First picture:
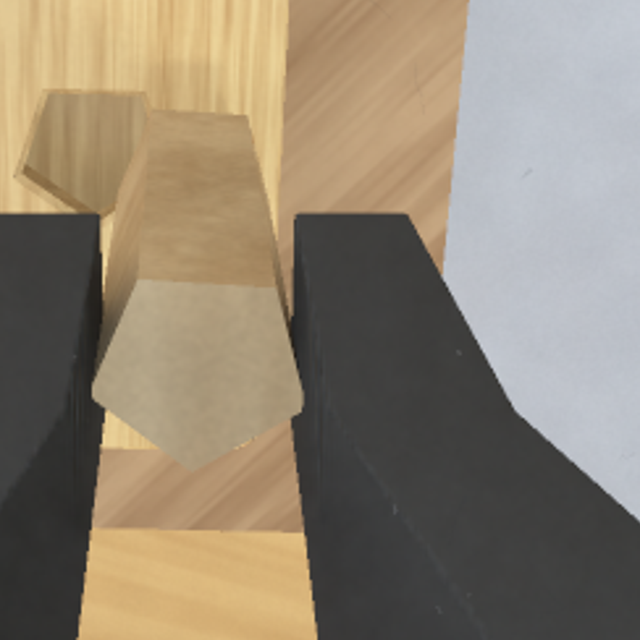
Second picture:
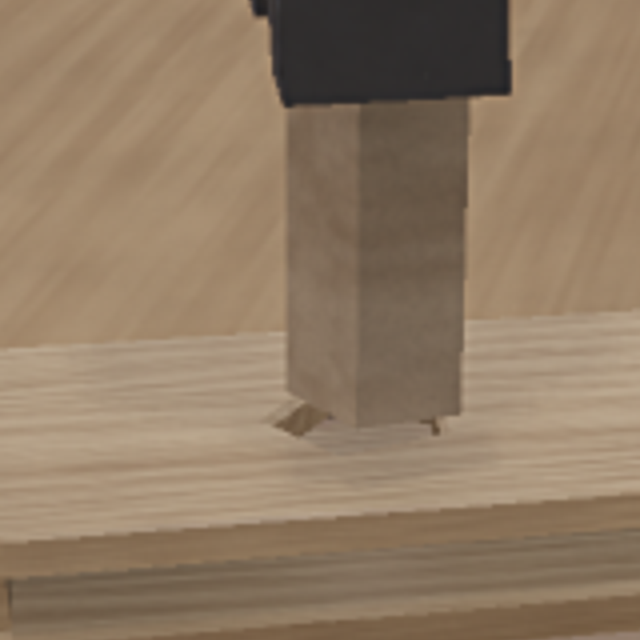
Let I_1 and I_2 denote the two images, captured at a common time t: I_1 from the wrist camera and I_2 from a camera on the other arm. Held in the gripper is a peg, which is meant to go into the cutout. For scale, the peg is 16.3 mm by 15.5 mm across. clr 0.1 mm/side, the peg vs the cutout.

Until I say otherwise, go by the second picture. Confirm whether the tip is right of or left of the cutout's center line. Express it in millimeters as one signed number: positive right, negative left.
1.9

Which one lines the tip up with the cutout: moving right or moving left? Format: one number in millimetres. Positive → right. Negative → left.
-1.9

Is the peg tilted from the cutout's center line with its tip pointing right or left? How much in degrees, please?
3.1 deg left

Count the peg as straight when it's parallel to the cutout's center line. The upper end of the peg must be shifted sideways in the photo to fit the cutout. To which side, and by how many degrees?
Left, 3.1°

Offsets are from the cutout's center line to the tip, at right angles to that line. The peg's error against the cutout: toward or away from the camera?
Toward

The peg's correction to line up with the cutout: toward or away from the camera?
Away

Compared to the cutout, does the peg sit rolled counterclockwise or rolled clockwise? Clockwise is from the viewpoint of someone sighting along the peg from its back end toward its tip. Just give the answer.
clockwise
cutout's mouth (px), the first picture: x=94, y=155
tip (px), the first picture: x=195, y=173
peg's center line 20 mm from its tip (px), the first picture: x=197, y=243
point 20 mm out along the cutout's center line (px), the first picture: x=78, y=228
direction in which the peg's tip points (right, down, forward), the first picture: [-0.01, -0.28, 0.96]
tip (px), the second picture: x=381, y=392
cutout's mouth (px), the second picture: x=361, y=413
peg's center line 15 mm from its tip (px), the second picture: x=383, y=239
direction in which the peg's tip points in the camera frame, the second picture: [-0.10, 0.88, 0.47]
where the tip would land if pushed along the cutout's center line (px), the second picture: x=384, y=462
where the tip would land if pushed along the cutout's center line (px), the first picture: x=195, y=150
